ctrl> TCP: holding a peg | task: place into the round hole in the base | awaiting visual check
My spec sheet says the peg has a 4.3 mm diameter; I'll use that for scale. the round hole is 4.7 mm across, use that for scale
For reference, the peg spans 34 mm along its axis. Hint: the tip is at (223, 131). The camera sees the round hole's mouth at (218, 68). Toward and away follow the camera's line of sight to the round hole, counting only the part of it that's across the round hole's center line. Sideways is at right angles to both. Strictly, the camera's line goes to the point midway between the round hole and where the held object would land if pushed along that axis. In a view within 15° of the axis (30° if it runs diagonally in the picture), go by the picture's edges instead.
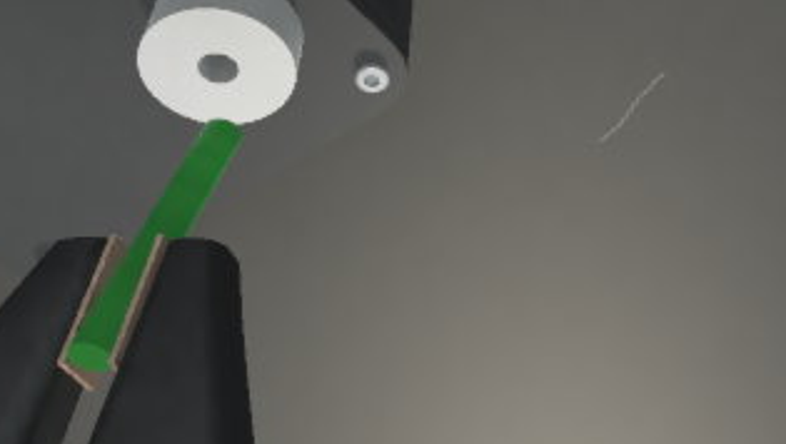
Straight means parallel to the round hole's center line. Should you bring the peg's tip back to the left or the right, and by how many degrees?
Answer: The left, 11°
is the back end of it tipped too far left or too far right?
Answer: left
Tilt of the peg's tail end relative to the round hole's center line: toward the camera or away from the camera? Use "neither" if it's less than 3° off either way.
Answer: away
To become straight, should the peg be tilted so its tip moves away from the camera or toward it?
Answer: It should be tilted so its tip moves away from the camera.
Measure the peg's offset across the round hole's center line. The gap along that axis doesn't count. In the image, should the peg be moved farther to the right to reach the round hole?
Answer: No
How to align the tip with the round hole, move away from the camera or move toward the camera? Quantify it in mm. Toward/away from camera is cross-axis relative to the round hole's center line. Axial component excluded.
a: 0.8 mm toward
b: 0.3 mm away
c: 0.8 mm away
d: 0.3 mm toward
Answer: a
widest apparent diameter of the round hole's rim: 42 px
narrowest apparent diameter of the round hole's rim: 30 px
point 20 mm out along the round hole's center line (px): (187, 174)
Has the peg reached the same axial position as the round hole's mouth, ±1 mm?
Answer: no
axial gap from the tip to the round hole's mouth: 10.7 mm
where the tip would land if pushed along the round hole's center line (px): (237, 78)
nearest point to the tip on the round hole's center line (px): (202, 122)
